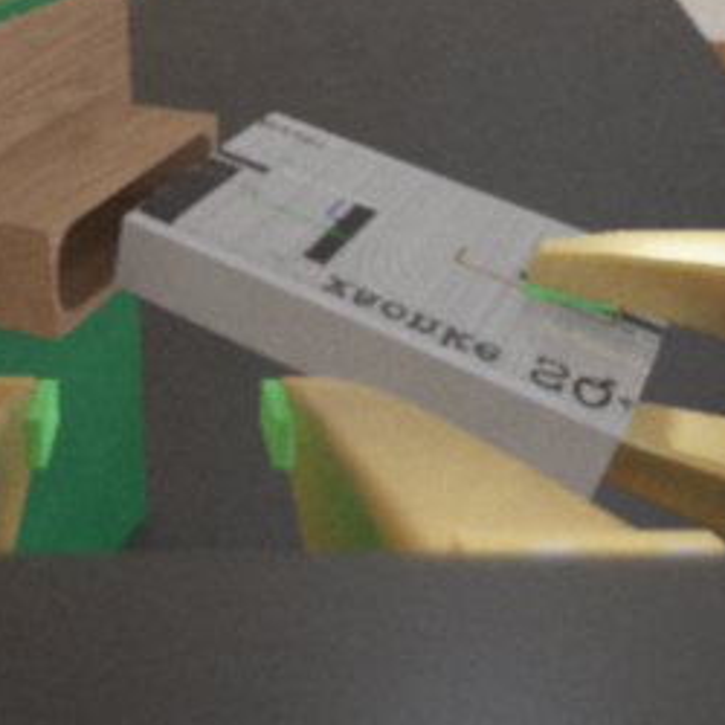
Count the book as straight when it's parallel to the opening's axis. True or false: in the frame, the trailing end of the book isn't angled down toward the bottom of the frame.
False
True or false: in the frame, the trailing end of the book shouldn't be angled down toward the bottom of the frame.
True
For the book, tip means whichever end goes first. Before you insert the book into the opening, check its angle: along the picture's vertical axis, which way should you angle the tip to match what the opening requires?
Down
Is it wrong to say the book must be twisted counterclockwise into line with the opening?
Yes
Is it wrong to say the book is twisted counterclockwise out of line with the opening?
No
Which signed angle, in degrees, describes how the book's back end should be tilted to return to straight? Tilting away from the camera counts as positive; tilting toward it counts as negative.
-3°
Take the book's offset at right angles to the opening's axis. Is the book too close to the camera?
No.
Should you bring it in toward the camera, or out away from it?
In toward the camera
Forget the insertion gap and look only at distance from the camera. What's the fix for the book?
Move it toward the camera.
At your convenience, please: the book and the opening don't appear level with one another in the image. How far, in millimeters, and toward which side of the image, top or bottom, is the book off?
Toward the top, 8 mm
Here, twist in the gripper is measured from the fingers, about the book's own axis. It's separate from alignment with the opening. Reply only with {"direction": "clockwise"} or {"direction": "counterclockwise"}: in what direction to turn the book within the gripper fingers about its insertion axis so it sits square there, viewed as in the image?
{"direction": "clockwise"}
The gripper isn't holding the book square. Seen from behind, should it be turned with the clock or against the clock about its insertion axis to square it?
It should be turned with the clock.
